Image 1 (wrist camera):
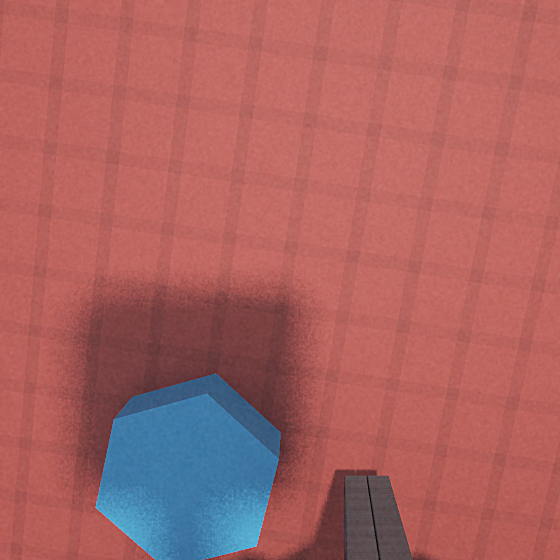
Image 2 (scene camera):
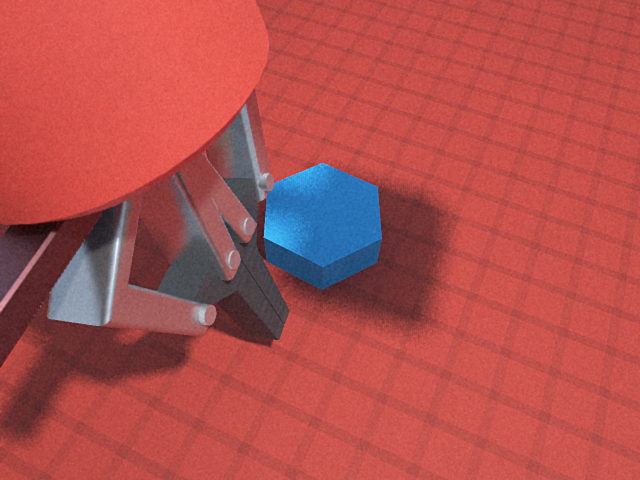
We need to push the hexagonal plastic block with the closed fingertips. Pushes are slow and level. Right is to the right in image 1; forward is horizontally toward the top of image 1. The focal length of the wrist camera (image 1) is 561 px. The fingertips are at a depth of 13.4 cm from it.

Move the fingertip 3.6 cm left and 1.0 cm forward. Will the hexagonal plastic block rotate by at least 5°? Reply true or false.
true
